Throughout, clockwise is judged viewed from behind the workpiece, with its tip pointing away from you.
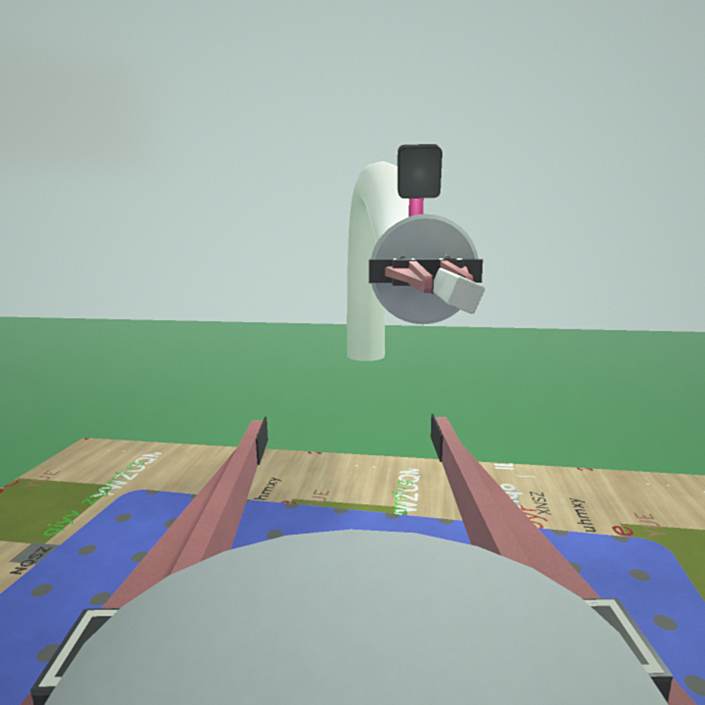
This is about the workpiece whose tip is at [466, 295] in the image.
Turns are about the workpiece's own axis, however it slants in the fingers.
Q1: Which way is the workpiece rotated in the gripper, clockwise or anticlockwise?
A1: Anticlockwise
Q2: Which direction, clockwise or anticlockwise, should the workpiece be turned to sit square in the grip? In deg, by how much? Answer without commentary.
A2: Clockwise, 22.0°
